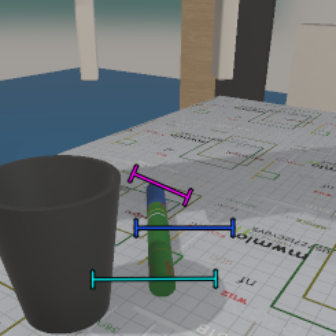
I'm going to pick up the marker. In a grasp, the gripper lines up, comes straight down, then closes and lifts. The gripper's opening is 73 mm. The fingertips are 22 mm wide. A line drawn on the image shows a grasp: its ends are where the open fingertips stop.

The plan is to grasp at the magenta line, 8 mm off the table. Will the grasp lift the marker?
No
